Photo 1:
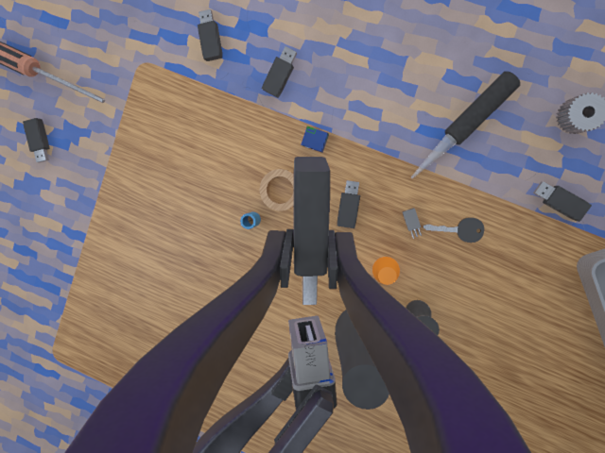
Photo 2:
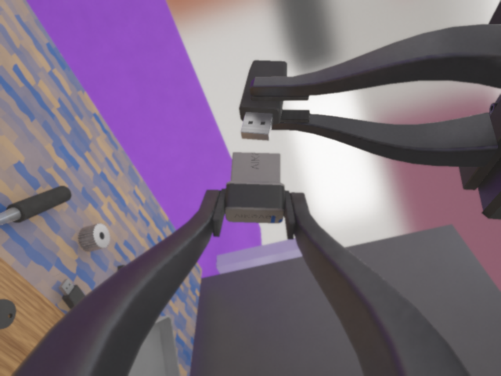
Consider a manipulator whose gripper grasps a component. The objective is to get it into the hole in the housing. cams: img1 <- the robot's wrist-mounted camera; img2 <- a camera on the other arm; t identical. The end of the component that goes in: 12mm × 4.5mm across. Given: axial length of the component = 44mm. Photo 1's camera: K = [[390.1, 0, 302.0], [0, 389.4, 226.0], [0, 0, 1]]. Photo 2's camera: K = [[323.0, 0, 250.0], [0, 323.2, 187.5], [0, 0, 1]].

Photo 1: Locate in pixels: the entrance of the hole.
(306, 331)

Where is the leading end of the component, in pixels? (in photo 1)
(308, 294)

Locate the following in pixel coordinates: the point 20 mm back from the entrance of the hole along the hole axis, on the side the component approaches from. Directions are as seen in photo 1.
(301, 276)

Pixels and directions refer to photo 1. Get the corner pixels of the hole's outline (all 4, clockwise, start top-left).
(297, 322), (311, 320), (317, 340), (301, 342)

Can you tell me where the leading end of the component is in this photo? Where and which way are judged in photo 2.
(254, 136)

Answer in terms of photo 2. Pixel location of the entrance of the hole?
(256, 160)

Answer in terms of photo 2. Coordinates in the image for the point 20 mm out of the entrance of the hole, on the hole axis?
(257, 119)

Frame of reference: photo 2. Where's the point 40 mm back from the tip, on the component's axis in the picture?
(268, 74)

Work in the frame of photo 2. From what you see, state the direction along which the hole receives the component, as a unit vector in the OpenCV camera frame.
[-0.04, 0.89, -0.45]

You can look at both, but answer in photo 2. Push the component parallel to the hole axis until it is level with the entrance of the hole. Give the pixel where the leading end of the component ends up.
(253, 162)

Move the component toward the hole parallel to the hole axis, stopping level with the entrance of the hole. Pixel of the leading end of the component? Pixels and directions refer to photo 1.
(312, 328)

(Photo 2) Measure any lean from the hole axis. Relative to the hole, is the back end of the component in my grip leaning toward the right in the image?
Yes

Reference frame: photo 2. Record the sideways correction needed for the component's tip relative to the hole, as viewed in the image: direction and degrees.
Right, 7.9°

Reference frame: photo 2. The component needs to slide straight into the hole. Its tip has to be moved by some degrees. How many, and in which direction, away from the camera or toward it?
4.9 degrees, away from the camera.

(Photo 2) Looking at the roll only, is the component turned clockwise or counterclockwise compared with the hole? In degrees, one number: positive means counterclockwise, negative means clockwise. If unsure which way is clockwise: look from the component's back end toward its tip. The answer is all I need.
-5.2

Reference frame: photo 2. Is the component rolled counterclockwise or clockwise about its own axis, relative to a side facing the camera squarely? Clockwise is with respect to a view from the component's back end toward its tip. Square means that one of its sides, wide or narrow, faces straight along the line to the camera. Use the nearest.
clockwise

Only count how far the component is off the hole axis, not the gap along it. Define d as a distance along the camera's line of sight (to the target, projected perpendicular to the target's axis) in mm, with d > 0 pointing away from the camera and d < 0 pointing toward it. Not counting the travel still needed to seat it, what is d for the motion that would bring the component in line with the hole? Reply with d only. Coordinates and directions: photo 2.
-2.0

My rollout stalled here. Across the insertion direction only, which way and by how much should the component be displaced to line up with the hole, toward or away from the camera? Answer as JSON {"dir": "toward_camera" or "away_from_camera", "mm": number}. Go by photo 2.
{"dir": "toward_camera", "mm": 2.0}

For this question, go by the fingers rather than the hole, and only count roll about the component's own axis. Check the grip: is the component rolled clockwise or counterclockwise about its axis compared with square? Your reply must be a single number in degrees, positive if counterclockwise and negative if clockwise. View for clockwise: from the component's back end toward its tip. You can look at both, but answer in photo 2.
4.1

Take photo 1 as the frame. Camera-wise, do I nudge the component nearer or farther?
nearer
